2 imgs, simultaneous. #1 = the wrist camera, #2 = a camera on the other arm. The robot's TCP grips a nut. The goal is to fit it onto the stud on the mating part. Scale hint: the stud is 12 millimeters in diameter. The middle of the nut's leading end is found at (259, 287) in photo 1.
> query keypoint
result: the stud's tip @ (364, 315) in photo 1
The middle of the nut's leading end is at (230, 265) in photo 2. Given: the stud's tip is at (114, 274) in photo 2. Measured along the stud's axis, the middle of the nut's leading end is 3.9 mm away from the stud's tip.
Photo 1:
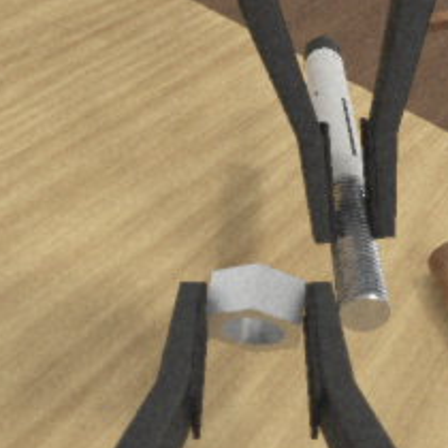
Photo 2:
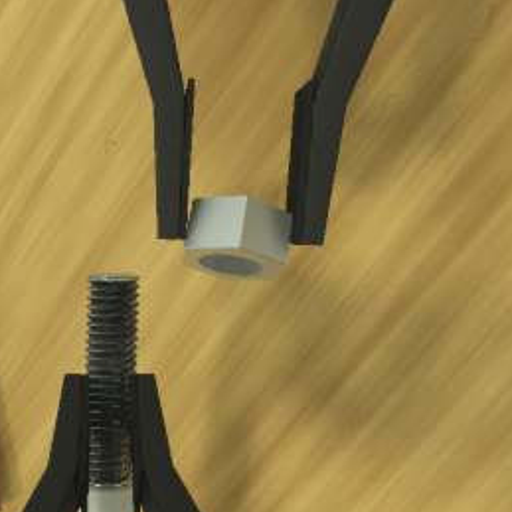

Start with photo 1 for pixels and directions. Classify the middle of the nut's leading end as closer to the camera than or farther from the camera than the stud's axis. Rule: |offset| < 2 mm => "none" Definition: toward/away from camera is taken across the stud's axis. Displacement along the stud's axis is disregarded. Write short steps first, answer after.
Photo 1: leading end at (259, 287), stud at (364, 315)
Photo 2: leading end at (230, 265), stud at (114, 274)
Let g be the gap along the axis, d the offset away from photo 1's camera, and s the offset to the right in photo 1
s ≈ -22.2 mm
In photo 1 it looks -8.9 mm out along the axis: 0.71 g + 0.71 d + 0.07 s = -8.9
In photo 2 it looks 2.6 mm out along the axis: 1.0 g + 0.1 d = 2.6
Solving: g = 4.0 mm, d = -14.4 mm
=> Closer
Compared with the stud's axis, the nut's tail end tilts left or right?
Left
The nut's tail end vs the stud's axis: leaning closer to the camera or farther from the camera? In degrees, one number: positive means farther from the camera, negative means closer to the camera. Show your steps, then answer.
Leading end at (259, 287)
10 mm back along its center line: (253, 331)
If it were straight, that would be at (259, 321)
The difference has a component of 11.9 px farther from the camera
At about 3.55 px/mm, that's 11.9 / 3.55 = 3.4 mm
Its tail end leans asin(3.4 / 10) = 20° that way, so its leading end points closer to the camera
=> 20
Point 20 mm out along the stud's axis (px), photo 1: (376, 384)
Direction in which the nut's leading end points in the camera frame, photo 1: [0.13, -0.85, 0.52]
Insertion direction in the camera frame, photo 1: [0.00, -0.61, 0.79]
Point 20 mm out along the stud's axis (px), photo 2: (117, 180)
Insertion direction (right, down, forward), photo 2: [-0.04, 0.98, 0.18]
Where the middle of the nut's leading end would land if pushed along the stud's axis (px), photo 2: (229, 285)
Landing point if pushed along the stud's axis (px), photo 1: (259, 275)
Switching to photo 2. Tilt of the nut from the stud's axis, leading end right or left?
Left
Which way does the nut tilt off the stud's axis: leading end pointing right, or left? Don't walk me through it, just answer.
Left
